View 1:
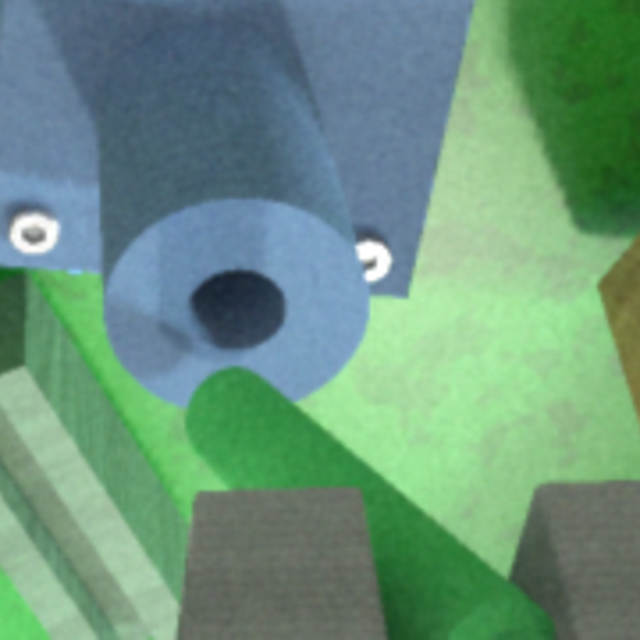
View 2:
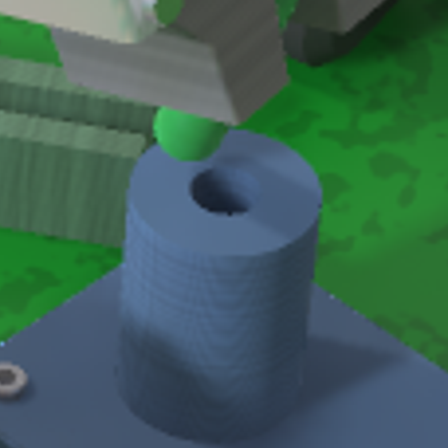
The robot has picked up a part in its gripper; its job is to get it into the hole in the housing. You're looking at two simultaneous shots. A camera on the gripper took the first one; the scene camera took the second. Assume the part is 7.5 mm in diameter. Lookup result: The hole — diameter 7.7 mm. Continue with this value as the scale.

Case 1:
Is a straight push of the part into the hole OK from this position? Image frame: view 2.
No. Swing the part's rear end 10 deg left and 27 deg to the far side, pivoting on its tip. Move the part 5 mm right and 4 mm to the near side. Then slide it straight in.
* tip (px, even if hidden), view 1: (226, 412)
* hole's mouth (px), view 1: (236, 310)
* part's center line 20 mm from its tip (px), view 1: (347, 526)
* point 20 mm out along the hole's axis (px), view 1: (271, 524)
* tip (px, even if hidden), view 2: (186, 132)
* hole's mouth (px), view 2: (225, 190)
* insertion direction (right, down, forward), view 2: [-0.07, 0.83, 0.56]
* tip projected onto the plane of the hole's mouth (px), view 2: (184, 160)
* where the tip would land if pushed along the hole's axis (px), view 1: (221, 375)
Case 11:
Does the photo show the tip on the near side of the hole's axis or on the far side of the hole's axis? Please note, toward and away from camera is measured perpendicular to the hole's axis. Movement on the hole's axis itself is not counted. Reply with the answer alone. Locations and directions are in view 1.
far side
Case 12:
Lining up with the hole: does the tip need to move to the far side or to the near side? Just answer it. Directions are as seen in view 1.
near side
